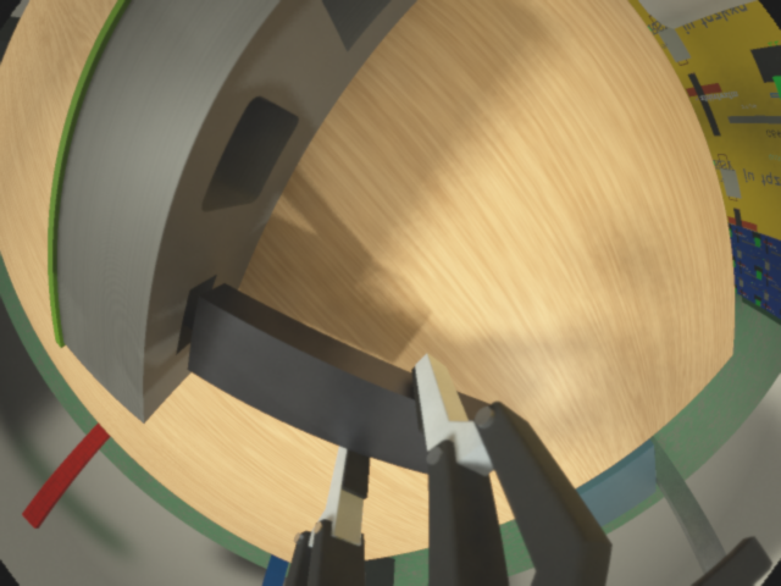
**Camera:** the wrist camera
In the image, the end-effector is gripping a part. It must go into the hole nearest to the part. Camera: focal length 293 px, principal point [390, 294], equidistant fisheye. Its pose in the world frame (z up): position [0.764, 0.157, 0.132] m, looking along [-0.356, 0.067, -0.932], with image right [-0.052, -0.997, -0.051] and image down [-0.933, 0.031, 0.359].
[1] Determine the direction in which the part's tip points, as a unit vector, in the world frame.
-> [0.49, 0.87, 0.00]

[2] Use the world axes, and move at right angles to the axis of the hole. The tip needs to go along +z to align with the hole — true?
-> No

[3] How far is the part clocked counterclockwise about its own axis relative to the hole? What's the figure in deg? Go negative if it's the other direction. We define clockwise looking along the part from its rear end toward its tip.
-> -5

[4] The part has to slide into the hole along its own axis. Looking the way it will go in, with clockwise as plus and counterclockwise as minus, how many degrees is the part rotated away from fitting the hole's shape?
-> +5°

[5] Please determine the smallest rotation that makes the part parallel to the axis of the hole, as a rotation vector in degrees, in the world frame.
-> [0, 0, -7]

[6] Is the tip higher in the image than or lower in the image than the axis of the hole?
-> Lower

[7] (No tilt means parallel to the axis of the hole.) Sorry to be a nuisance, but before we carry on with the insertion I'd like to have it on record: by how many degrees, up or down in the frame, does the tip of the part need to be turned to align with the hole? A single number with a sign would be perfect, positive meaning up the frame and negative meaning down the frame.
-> +5°

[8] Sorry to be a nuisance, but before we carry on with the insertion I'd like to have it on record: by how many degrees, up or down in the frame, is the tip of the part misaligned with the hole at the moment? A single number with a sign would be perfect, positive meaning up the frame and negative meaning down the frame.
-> -5°

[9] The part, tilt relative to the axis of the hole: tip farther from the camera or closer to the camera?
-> Farther

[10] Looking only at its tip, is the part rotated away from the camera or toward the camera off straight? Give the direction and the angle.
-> Away from the camera, 5°

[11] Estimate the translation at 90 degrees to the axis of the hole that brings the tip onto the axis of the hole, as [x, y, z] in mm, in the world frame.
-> [0.1, -0.1, -1.8]
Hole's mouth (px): [194, 315]
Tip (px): [204, 326]
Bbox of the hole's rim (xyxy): [175, 273, 217, 355]
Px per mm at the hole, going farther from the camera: 0.9
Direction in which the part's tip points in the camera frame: [-0.89, -0.43, -0.12]
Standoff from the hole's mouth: 7 mm
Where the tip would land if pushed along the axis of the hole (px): [192, 317]
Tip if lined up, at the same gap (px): [206, 324]
